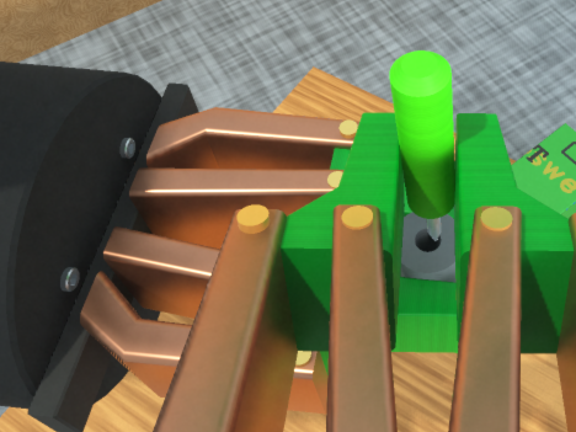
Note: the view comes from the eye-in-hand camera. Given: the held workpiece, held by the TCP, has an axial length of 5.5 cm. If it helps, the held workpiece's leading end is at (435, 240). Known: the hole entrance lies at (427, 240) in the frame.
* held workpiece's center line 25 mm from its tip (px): (429, 175)
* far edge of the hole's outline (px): (427, 228)
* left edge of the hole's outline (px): (414, 240)
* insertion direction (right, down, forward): [0.01, 0.60, 0.80]
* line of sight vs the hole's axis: 28 degrees
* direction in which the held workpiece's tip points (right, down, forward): [0.05, 0.61, 0.79]
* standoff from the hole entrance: 2.4 mm
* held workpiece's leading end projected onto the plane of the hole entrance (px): (435, 245)
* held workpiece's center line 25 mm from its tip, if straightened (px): (436, 176)
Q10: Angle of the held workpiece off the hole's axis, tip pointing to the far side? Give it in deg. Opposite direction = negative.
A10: -1
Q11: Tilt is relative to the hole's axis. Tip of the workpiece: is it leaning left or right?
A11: Right.
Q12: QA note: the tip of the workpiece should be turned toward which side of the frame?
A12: Left
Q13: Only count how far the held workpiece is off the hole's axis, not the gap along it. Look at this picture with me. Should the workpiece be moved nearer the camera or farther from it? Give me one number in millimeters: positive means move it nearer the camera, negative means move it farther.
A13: -1.3 mm
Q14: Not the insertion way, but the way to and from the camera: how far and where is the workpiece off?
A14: 1.3 mm too close to the camera
